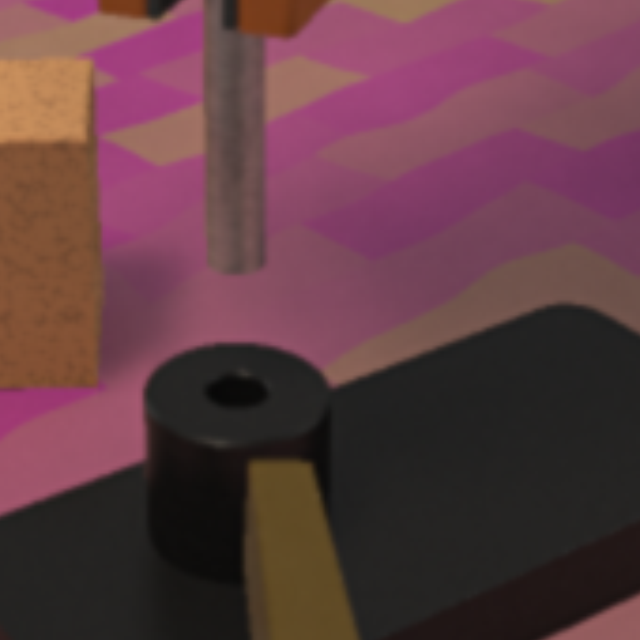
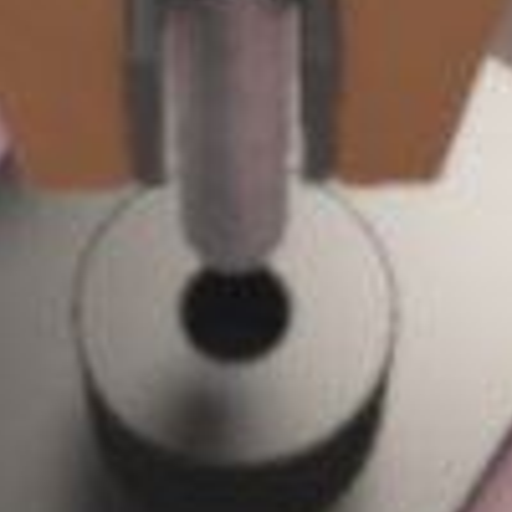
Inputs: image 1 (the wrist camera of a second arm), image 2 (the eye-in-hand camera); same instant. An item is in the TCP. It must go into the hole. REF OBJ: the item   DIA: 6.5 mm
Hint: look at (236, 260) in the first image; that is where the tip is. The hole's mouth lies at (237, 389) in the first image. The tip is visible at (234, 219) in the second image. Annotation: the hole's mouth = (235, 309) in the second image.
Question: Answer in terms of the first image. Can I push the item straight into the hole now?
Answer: Yes. It's lined up and straight, so push it straight in.

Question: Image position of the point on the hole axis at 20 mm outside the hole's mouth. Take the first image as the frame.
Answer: (235, 234)

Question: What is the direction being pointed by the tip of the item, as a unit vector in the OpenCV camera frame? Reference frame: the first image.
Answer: [0.05, 0.90, 0.44]

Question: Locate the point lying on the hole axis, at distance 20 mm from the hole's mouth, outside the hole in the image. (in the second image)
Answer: (233, 200)

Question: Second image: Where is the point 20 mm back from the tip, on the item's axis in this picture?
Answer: (232, 88)

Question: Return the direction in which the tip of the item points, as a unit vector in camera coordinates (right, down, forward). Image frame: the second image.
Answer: [-0.02, 0.26, 0.97]

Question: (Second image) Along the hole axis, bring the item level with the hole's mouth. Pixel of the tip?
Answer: (235, 309)

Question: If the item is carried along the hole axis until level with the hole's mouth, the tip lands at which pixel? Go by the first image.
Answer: (237, 389)
